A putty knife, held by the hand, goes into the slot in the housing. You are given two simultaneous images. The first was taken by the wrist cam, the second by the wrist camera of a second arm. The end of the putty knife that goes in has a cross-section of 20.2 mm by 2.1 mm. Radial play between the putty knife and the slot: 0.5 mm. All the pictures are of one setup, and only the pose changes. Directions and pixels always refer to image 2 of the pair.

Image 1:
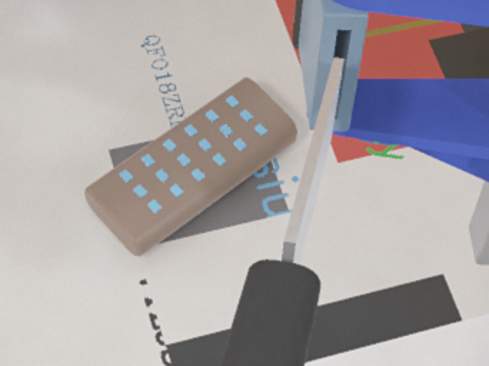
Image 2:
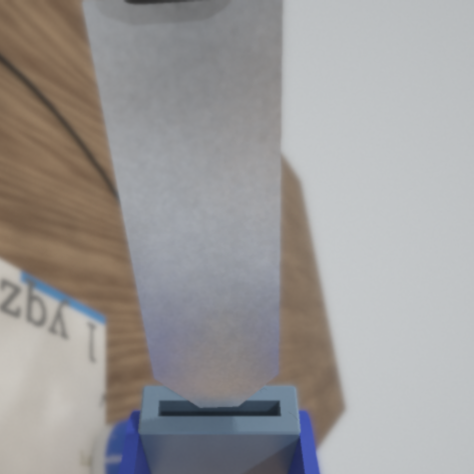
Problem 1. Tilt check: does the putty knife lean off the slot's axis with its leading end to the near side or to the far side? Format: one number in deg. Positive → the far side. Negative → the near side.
-14

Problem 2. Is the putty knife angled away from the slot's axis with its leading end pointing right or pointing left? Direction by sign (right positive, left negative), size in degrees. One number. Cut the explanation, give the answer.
+3

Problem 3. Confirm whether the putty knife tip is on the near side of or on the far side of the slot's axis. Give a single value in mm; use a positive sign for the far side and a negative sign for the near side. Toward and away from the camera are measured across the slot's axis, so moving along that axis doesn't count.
0
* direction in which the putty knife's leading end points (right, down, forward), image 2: [0.06, 0.78, 0.62]
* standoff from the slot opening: 1 mm

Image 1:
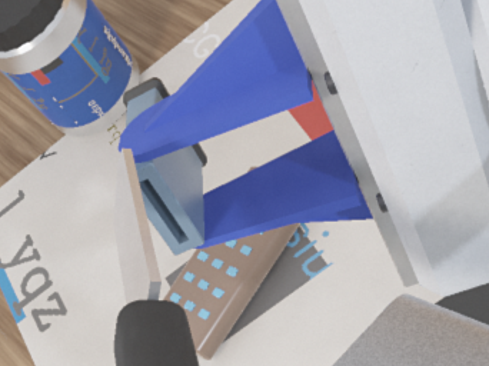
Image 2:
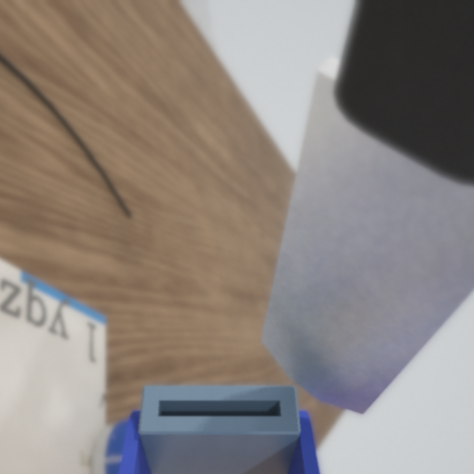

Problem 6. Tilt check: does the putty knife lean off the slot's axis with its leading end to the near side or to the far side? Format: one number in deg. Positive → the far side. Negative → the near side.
+10

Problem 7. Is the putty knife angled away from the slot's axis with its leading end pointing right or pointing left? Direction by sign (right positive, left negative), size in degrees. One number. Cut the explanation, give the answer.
-3

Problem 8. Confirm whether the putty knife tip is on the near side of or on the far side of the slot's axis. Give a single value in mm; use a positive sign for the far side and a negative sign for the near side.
+6
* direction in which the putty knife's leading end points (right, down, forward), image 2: [-0.02, 0.46, 0.89]
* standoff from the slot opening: 1 mm

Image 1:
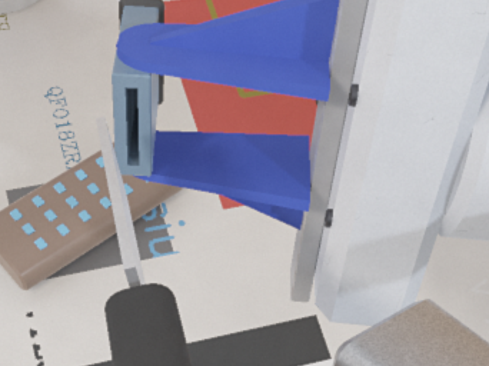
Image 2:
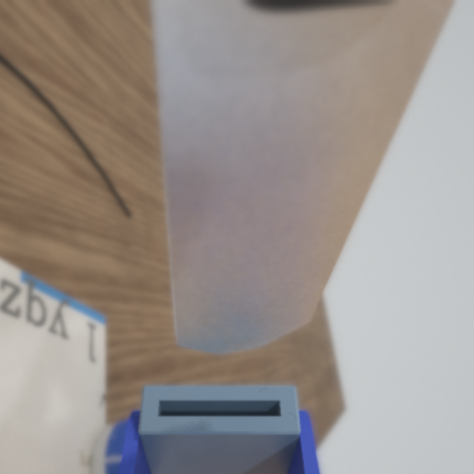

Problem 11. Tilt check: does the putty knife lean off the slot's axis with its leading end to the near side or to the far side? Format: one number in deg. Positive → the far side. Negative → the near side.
+11

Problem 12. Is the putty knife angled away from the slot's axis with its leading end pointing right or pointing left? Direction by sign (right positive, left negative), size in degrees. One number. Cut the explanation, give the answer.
-3

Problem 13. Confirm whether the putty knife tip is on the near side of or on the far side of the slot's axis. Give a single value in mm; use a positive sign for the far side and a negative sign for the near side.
+5
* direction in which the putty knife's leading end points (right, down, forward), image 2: [-0.04, 0.45, 0.89]
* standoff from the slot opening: 12 mm

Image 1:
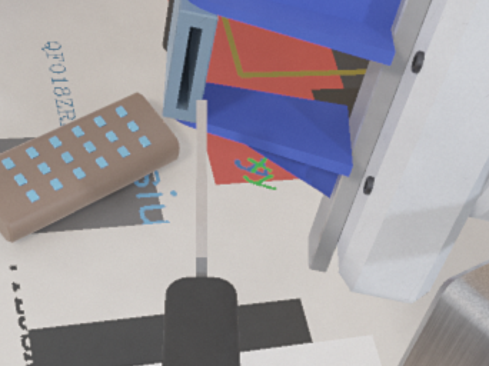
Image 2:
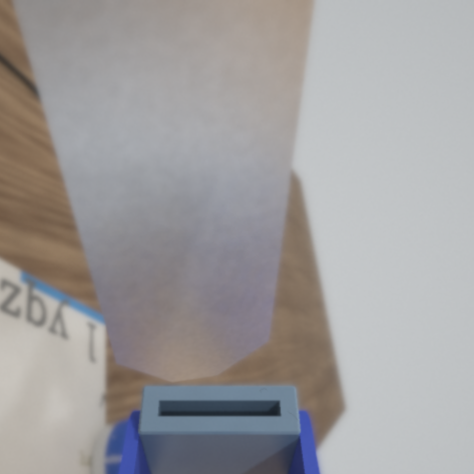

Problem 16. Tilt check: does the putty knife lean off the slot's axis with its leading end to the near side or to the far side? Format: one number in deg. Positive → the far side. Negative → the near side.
0

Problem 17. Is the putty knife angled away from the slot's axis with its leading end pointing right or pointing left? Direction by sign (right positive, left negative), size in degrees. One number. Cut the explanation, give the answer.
0

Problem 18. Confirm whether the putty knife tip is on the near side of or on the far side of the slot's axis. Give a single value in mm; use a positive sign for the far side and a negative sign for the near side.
-4
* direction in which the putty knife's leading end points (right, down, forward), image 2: [0.00, 0.61, 0.79]
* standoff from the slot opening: 18 mm

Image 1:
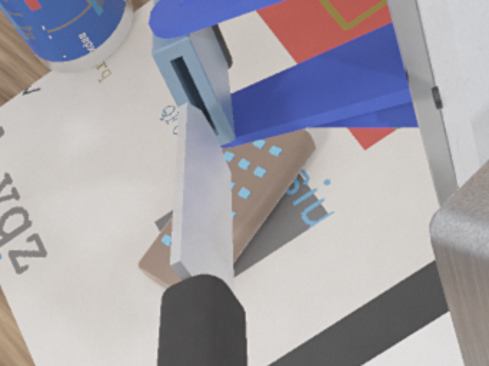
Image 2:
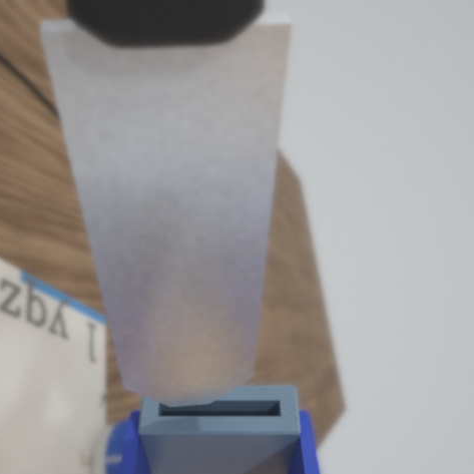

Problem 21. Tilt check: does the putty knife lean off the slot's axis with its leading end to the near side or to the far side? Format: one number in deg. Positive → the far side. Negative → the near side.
-2

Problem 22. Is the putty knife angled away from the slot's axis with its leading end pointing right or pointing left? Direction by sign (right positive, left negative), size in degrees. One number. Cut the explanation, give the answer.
-1

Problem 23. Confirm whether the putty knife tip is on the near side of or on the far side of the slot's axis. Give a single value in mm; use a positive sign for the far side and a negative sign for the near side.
0
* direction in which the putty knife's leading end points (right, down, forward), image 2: [-0.01, 0.64, 0.77]
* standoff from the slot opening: 3 mm

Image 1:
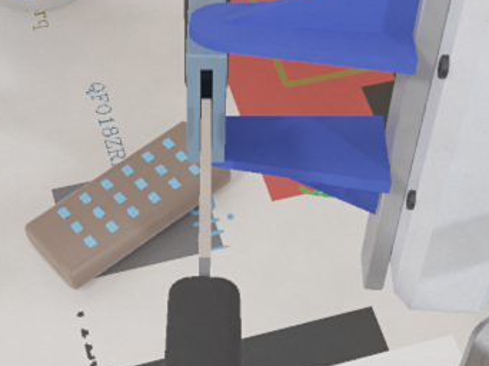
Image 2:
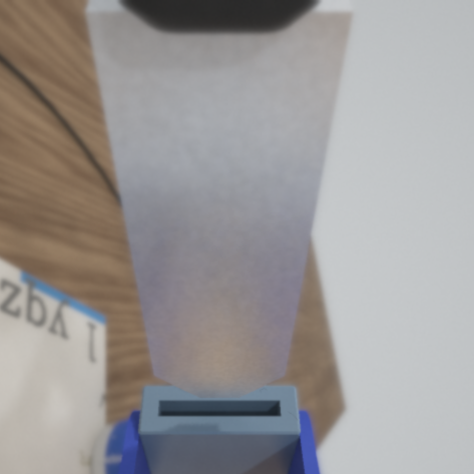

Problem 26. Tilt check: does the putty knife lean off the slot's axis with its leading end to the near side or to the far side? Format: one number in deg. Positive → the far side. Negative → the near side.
0

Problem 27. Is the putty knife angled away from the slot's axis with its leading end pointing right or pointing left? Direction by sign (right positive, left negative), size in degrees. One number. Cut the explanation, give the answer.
0

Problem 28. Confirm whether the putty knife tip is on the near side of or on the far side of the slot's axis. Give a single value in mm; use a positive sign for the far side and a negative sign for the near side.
0
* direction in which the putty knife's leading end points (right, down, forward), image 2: [0.00, 0.61, 0.79]
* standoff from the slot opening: 5 mm
